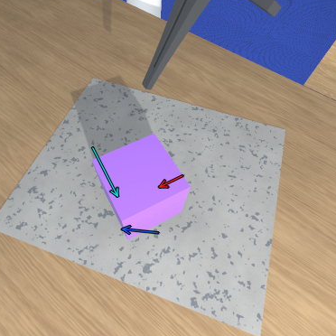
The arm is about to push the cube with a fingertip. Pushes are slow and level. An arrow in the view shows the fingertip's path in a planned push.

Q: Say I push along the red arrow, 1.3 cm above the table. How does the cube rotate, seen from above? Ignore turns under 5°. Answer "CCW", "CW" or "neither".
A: neither

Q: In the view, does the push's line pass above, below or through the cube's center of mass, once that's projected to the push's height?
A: Through it

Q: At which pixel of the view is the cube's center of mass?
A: (140, 188)

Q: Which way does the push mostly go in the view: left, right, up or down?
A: left

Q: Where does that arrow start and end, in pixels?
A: From (182, 175) to (159, 186)
